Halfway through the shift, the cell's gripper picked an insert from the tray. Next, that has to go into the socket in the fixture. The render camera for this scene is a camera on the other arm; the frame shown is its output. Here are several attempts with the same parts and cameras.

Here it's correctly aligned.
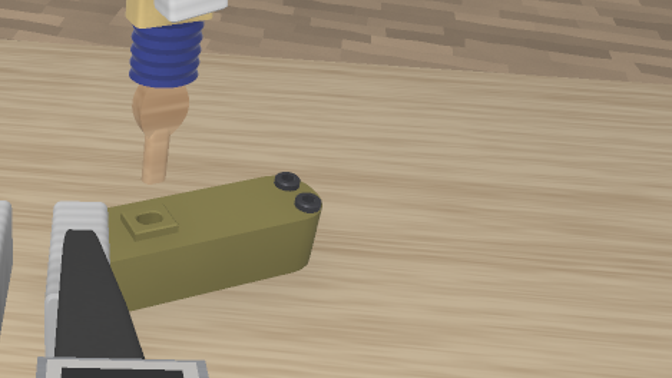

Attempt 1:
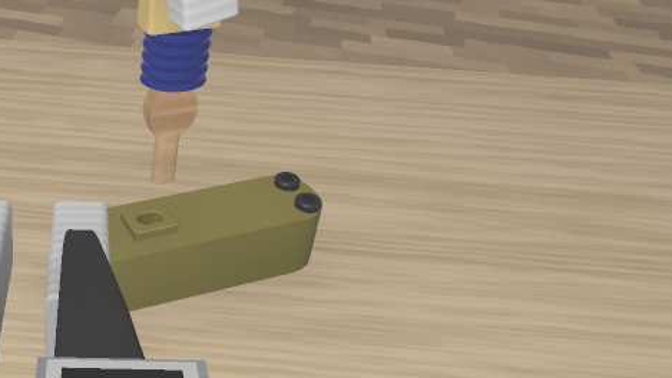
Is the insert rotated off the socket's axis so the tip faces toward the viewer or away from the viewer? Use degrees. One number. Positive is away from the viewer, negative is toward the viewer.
0
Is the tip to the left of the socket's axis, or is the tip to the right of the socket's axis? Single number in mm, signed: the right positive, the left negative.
2

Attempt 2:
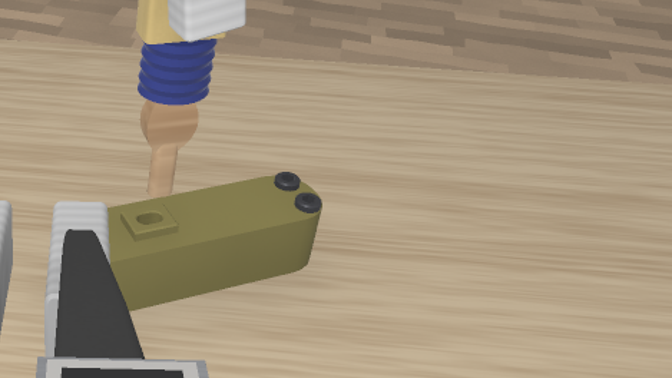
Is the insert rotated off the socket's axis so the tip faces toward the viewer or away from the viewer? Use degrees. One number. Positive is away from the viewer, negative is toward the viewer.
2
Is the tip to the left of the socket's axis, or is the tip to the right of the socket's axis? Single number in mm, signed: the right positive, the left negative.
2

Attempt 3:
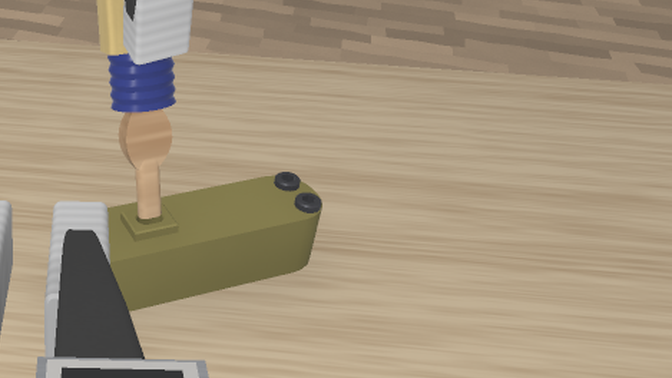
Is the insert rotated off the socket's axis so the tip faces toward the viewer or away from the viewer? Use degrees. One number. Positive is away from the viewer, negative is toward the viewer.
-14
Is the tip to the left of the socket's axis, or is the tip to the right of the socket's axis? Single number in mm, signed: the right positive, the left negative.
0

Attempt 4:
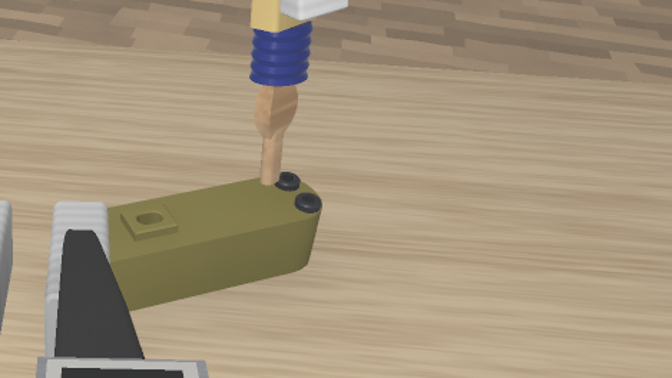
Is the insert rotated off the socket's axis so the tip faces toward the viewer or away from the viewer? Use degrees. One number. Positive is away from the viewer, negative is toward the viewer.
-8
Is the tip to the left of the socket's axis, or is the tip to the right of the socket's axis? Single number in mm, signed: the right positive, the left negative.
28

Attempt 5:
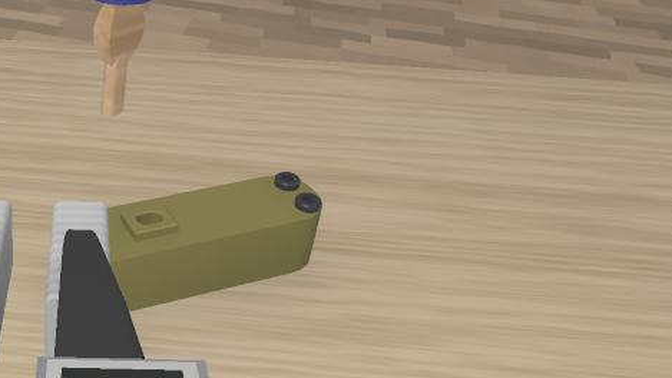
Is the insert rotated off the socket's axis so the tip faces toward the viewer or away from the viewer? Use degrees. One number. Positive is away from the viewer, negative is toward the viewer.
-5
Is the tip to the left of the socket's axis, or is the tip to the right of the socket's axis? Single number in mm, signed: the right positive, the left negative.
-11

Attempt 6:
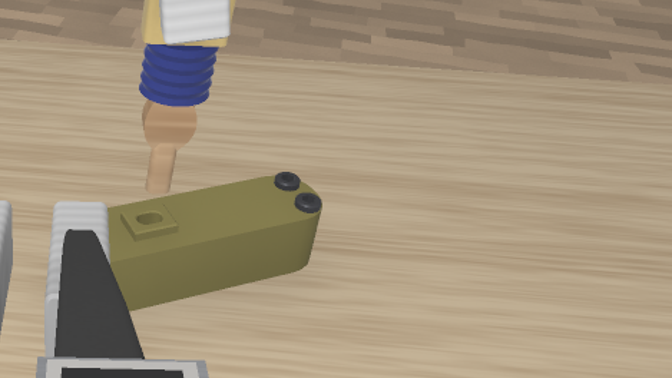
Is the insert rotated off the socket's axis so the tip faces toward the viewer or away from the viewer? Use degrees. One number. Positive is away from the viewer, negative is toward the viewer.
3
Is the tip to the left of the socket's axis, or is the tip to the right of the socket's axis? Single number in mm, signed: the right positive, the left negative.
1

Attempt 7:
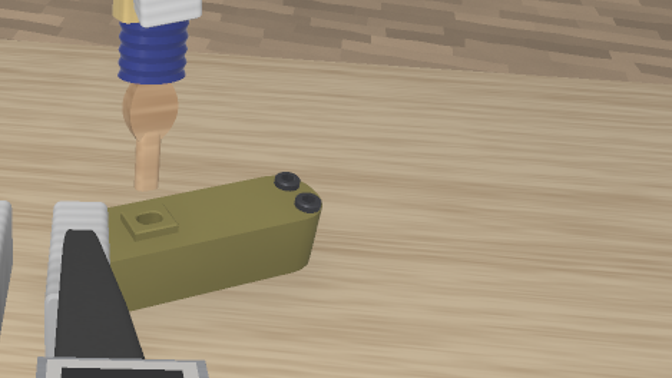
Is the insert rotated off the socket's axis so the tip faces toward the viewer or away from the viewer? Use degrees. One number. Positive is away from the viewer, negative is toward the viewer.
-9
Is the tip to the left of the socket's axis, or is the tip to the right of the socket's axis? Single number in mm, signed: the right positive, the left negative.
-2
